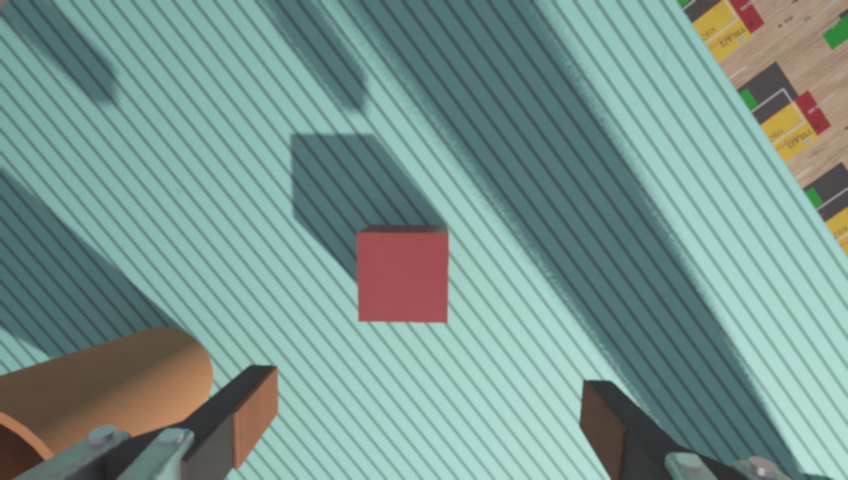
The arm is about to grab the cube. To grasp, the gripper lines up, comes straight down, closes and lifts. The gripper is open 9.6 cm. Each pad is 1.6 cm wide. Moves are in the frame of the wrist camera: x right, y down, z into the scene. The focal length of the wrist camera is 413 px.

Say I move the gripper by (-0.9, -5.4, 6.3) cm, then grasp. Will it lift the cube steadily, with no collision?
Yes
